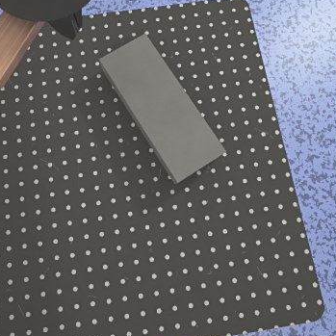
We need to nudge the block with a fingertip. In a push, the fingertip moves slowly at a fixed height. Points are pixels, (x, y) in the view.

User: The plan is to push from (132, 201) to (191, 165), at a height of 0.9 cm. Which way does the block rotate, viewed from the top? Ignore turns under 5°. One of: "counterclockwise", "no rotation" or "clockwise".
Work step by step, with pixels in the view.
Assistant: In the view, it goes mostly right.
The center of mass is at (159, 108).
The push's line passes below the center of mass.
Pushing right, below the center of mass, turns it counterclockwise.
Answer: counterclockwise
